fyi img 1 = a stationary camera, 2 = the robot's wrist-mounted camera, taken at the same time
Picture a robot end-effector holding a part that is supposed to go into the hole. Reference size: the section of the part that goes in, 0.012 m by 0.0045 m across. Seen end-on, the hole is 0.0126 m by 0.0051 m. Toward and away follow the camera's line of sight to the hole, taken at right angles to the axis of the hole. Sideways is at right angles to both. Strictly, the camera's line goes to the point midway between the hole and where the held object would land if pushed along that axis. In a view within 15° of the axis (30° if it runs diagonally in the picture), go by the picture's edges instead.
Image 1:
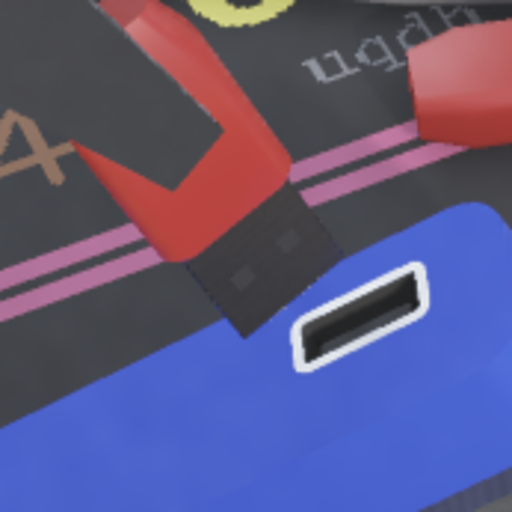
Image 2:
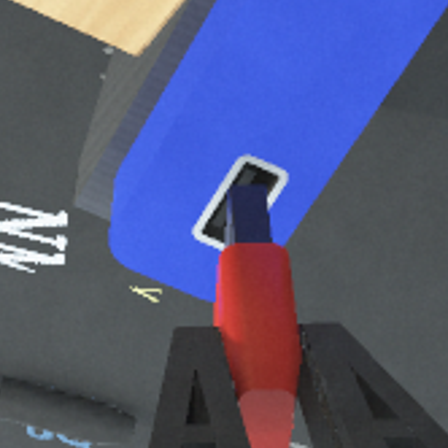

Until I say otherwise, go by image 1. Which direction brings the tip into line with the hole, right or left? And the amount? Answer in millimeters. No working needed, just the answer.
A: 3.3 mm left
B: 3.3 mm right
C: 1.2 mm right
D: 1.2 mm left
B

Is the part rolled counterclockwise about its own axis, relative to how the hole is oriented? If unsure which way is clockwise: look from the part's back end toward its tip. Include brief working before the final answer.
Across its tip, its midline runs from (235, 331) to (337, 247)
Matched to the hole, that would run from (230, 315) to (343, 263)
So it's rolled about 25° counterclockwise
So: Yes

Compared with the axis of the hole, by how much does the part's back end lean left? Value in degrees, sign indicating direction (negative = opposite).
-4

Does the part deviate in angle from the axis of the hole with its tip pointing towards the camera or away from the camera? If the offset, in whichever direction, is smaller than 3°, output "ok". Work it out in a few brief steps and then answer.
If it were straight, the part would be seen about 50° from end-on
It's seen about 54° from end-on
Its back end leans 54 - 50 = 4° away from the camera, so its tip points towards the camera
So: Towards

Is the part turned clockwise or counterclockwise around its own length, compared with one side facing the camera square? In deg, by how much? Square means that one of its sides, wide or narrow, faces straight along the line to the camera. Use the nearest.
Counterclockwise, 3°
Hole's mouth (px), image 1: (360, 317)
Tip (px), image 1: (286, 289)
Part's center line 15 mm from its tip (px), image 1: (205, 181)
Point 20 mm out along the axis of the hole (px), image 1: (248, 193)
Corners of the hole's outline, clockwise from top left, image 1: (300, 325), (415, 269), (421, 309), (304, 365)
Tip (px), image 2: (244, 221)
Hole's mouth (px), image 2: (239, 205)
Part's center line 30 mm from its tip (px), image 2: (261, 393)
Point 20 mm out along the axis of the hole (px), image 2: (238, 300)
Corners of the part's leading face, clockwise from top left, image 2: (228, 183), (266, 183), (259, 258), (223, 258)
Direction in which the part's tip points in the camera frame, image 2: [0.03, -0.71, 0.70]
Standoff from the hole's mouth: 8.2 mm
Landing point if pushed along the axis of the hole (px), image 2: (244, 184)
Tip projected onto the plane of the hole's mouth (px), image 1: (332, 339)

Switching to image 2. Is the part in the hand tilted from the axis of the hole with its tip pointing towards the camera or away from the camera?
Towards

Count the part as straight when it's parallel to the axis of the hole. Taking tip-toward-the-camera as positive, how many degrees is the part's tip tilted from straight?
5 degrees
